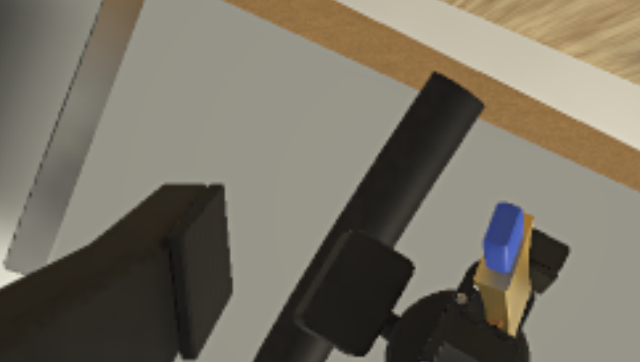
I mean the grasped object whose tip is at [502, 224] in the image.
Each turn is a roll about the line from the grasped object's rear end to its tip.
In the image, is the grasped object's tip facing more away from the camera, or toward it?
toward
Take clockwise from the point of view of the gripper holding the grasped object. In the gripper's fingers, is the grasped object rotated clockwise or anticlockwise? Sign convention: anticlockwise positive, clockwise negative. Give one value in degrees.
-8
